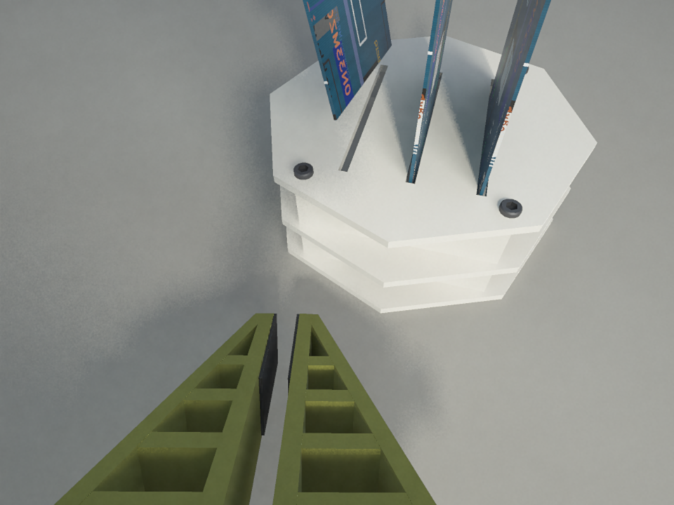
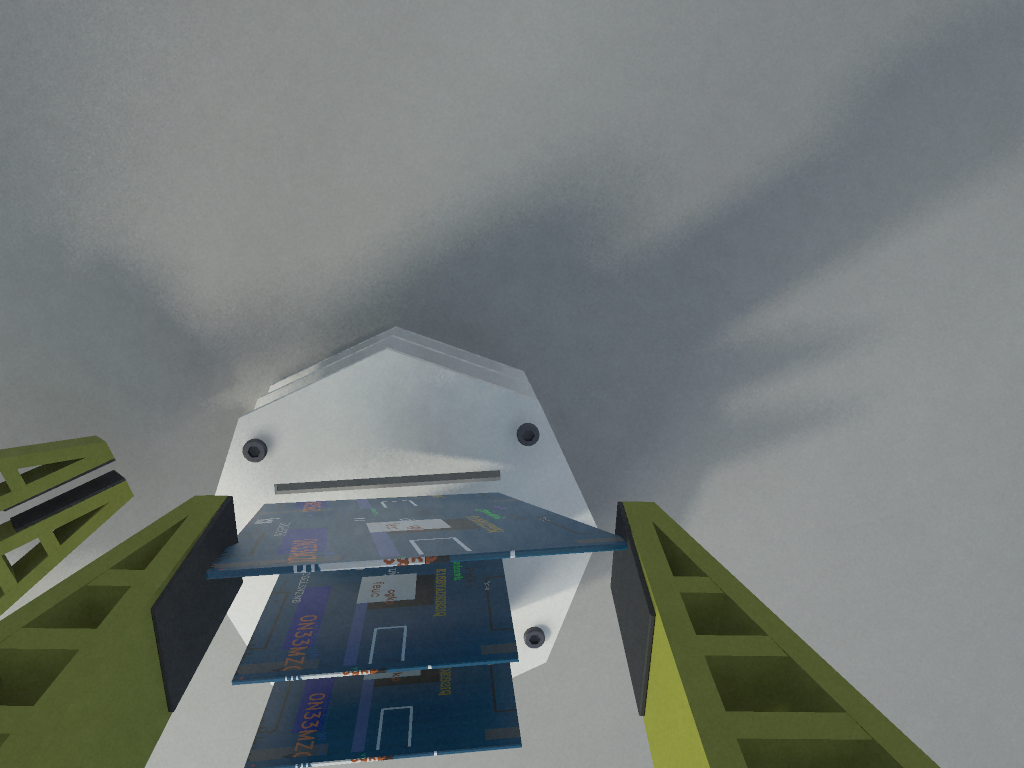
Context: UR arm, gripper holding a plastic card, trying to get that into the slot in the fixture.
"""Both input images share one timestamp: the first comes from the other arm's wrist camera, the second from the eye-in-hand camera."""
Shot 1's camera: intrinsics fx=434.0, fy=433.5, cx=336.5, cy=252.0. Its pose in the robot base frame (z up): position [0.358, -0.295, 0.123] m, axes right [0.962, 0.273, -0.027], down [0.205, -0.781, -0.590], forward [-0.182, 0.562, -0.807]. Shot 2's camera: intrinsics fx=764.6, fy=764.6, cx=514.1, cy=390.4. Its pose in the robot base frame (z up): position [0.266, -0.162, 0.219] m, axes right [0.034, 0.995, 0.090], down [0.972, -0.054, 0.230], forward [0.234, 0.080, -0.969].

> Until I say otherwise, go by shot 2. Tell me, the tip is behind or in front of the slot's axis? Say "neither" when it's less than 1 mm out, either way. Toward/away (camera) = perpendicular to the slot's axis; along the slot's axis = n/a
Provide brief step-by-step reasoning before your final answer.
Shot 2: tip at [385, 499], slot at [388, 482]
Shot 1: tip at [366, 78], slot at [365, 112]
Let g be the gap along the axis, d the offset away from shot 2's camera, and s the offset to the right in shot 2
s ≈ 0.0 mm
In shot 2 it looks 4.1 mm out along the axis: 0.35 g + 0.94 d = 4.1
In shot 1 it looks 9.6 mm out along the axis: 0.81 g - 0.27 d + 0.52 s = 9.6
Solving: g = 11.8 mm, d = 0.0 mm
Answer: neither

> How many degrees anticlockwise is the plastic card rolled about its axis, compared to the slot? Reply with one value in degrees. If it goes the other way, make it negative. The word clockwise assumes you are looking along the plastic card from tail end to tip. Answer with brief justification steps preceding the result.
Across its tip, its midline runs from [270, 505] to [492, 494]
Matched to the slot, that would run from [271, 511] to [491, 488]
So it's rolled about 3° clockwise
Answer: -3

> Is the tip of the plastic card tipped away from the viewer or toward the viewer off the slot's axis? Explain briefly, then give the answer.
Tip at [385, 499]
50 mm back along its center line: [406, 525]
If it were straight, that would be at [363, 607]
The difference has a component of 81.1 px toward the viewer
At about 5.41 px/mm, that's 81.1 / 5.41 = 15.0 mm
Its tail end leans asin(15.0 / 50) = 17° that way, so its tip points away from the viewer
Answer: away

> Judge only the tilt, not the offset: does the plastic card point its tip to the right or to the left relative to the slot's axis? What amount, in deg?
5 deg left

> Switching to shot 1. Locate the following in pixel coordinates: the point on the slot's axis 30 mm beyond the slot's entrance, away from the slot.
[369, 15]

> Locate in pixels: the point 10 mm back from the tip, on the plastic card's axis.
[360, 43]

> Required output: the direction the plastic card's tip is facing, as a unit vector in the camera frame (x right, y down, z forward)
[0.24, 0.74, 0.63]

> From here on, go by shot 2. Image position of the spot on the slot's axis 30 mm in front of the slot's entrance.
[379, 531]

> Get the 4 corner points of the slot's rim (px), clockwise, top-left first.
[273, 484], [500, 470], [500, 480], [275, 494]

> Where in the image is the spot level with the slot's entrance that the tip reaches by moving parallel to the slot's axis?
[388, 482]

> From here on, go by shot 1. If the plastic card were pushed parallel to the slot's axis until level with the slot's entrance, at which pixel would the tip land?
[365, 112]

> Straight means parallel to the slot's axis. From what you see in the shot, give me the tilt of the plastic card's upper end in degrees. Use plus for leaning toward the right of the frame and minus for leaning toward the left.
-13°

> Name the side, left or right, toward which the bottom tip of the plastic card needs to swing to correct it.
left

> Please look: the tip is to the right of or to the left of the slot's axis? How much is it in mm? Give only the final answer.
0.0 mm
